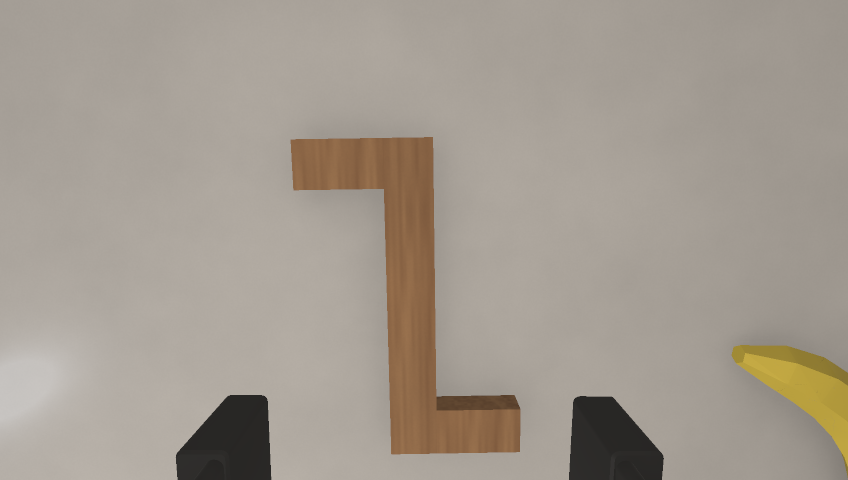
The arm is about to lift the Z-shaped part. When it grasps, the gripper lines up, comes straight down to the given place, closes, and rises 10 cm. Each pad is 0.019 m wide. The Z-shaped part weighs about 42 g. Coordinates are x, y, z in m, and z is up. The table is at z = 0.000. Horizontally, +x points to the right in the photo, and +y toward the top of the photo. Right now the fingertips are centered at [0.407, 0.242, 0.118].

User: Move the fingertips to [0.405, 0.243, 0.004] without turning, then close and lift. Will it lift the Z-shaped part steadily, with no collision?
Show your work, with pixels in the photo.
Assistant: Open fingertips: [346, 300] and [488, 301]
Their height above the table: 0.004 m
Way in: clear.
The fingers overlap it by 0.010 m from their tips.
Width at the pads: 0.021 m
Once gripped, the pads press on it head-on.
Weight: about 42 g
Center of mass: [411, 299], 0.001 m horizontally from the middle of where it's gripped
The pads can hold that.
Answer: Yes.

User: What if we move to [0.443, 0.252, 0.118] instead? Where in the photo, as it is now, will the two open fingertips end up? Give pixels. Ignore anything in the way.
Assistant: [429, 398] and [732, 399]

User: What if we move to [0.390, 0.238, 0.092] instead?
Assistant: [242, 399] and [480, 400]

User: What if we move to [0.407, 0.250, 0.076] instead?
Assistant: [313, 338] and [528, 339]

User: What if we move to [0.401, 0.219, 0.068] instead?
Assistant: [305, 419] and [502, 419]
